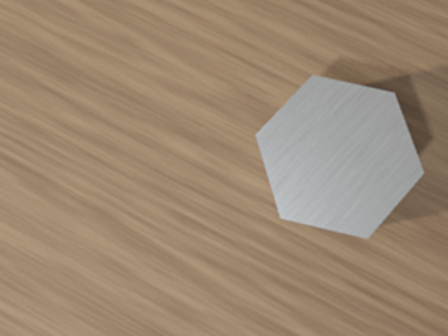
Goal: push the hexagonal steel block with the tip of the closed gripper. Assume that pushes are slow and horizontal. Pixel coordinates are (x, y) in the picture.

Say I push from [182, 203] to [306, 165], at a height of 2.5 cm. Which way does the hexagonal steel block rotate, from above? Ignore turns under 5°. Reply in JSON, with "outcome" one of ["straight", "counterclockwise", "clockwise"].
{"outcome": "straight"}
